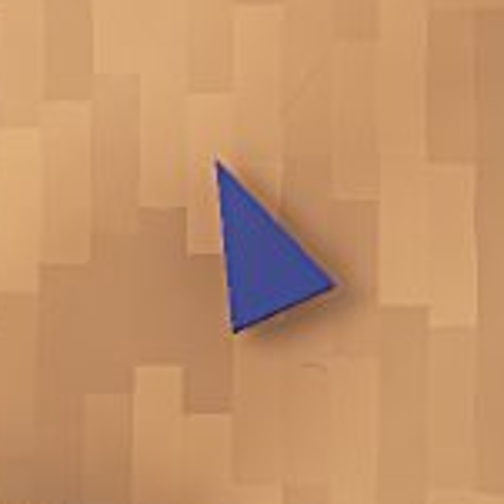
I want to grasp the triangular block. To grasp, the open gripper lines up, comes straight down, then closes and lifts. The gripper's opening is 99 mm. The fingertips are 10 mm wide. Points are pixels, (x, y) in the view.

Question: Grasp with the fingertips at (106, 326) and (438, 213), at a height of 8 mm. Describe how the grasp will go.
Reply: It's held firmly, and lifts cleanly.
